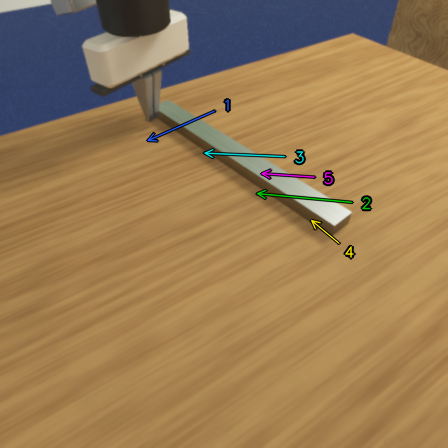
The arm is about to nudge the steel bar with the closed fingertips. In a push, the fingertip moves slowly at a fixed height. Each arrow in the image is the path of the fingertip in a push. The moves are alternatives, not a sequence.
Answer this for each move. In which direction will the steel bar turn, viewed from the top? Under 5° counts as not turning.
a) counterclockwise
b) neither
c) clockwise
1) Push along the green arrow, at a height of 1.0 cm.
c
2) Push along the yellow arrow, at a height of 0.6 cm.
b
